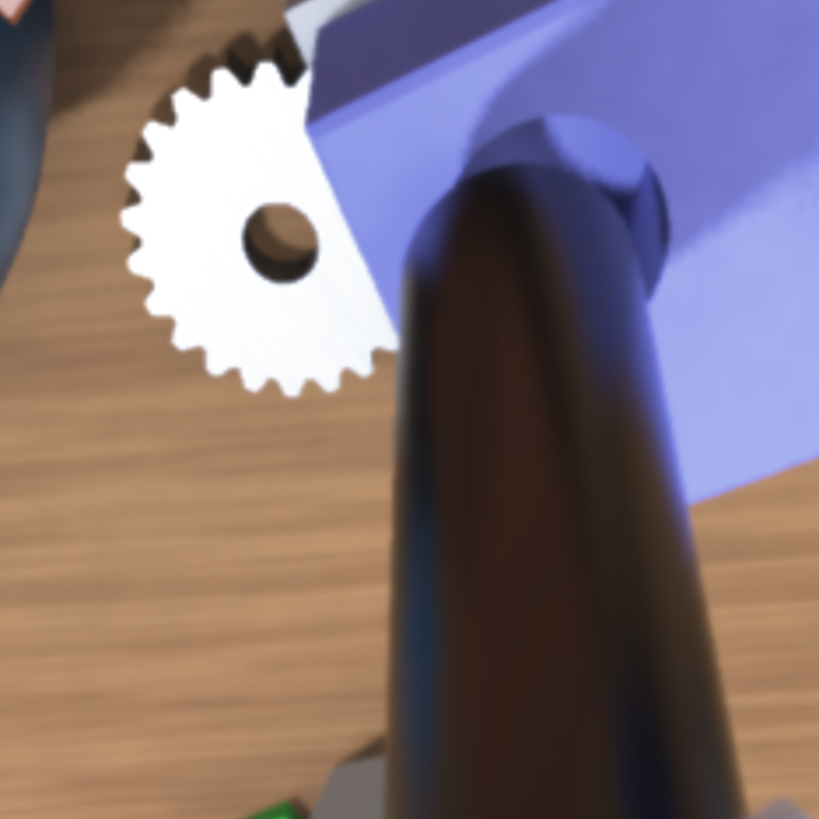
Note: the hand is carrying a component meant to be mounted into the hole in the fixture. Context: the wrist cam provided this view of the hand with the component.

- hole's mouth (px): (553, 246)
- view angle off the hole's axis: 24 degrees
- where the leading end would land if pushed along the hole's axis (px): (515, 229)
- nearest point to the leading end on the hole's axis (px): (560, 315)
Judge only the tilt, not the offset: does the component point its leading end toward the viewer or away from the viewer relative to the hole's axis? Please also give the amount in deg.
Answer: 1 degree away
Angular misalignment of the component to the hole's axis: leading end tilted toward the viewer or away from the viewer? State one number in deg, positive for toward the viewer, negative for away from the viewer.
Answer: -1
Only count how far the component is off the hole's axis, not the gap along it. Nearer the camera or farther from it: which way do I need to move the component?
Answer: Farther from it.
